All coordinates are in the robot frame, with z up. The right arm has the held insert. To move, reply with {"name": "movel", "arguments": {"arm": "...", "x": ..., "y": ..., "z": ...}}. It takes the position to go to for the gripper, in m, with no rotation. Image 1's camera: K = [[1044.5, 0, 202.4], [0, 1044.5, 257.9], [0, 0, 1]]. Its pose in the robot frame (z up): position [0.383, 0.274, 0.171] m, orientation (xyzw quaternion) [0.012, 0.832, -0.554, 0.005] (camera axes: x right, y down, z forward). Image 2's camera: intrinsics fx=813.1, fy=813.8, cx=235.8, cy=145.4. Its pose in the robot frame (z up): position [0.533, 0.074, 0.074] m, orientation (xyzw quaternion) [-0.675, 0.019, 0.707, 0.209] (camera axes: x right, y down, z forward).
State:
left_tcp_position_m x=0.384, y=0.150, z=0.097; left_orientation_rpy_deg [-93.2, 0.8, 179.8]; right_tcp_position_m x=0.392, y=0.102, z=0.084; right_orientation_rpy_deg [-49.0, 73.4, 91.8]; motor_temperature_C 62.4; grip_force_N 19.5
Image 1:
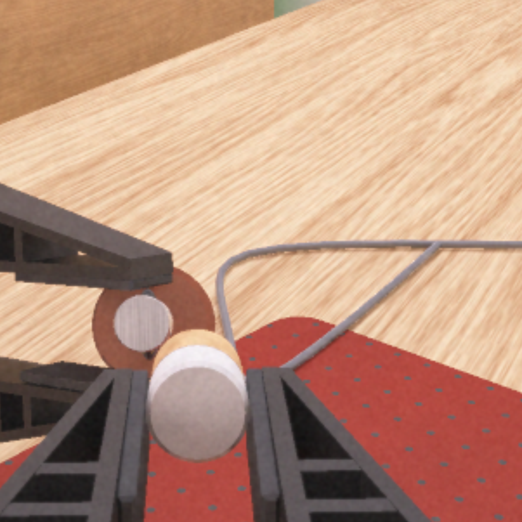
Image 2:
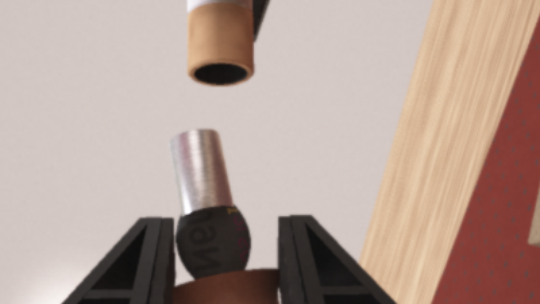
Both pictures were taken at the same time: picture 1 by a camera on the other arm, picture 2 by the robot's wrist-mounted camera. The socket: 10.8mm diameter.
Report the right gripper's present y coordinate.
0.102

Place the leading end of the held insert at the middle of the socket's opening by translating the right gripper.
{"name": "movel", "arguments": {"arm": "right", "x": 0.383, "y": 0.119, "z": 0.084}}
